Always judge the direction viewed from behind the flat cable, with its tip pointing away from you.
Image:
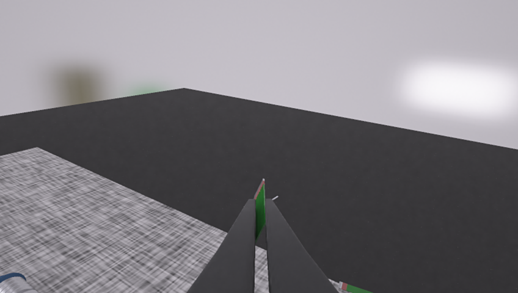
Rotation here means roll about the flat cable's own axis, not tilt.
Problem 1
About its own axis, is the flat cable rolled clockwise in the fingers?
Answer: yes

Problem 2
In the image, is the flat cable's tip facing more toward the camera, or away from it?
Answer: away
